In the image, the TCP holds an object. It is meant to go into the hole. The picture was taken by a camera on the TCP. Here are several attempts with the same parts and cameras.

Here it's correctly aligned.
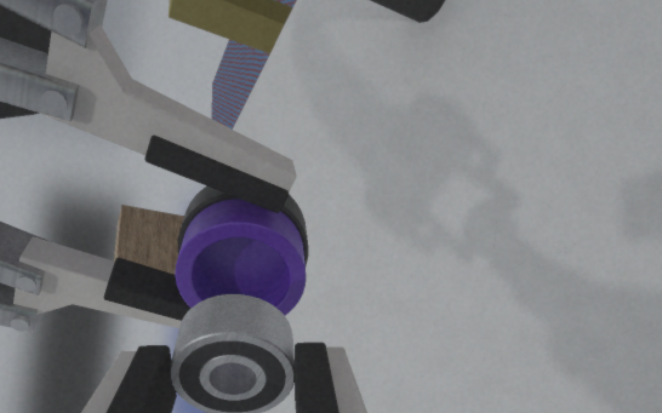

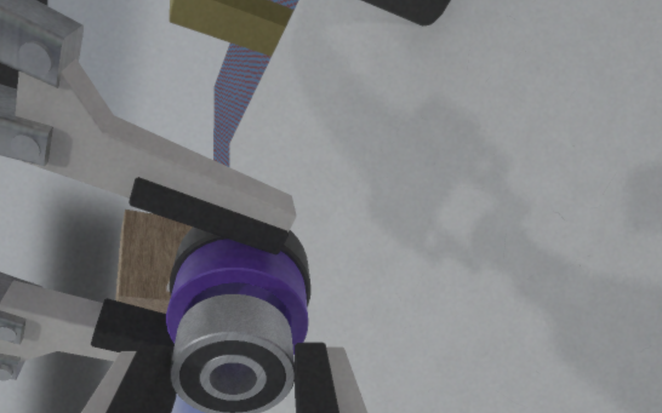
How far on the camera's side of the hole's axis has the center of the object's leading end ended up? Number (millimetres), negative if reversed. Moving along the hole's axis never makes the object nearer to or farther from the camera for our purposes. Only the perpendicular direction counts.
3.0

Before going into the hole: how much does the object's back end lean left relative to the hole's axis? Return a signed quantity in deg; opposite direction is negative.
-2
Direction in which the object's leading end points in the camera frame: [-0.06, -0.63, 0.78]

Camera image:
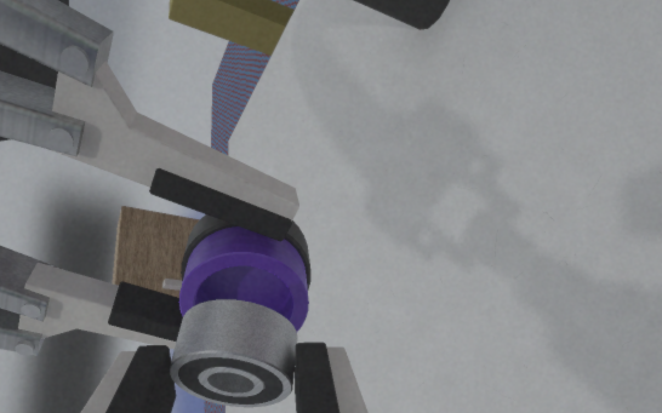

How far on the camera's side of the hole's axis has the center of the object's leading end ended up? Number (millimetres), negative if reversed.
8.0

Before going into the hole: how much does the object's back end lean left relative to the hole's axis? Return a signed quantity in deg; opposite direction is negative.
5
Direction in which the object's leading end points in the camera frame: [0.10, -0.82, 0.57]
